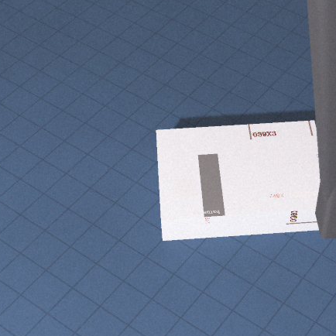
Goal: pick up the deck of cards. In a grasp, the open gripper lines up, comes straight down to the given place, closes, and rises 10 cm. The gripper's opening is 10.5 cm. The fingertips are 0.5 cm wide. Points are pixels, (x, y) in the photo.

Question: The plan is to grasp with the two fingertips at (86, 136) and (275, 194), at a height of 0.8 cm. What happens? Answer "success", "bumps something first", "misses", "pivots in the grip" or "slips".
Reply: bumps something first
